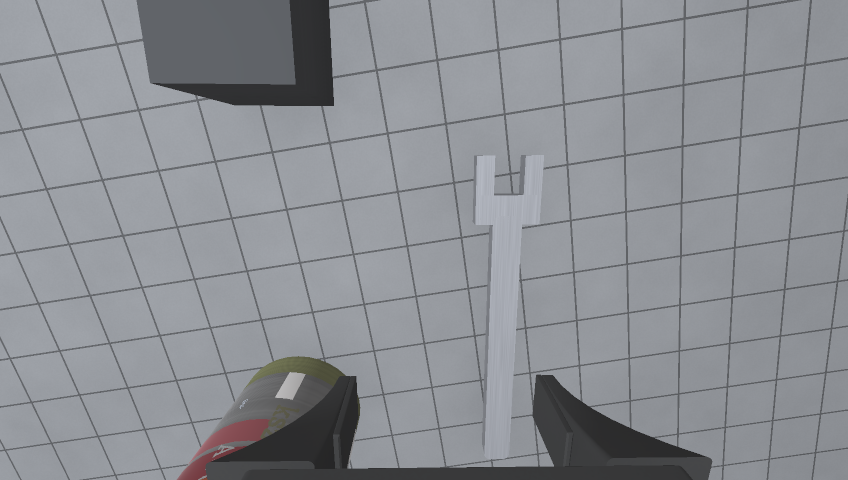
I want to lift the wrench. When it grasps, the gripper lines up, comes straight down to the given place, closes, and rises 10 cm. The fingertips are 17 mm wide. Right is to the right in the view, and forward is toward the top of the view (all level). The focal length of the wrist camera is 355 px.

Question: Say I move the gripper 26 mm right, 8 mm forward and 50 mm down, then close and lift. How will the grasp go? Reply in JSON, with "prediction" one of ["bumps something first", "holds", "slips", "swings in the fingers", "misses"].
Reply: {"prediction": "misses"}
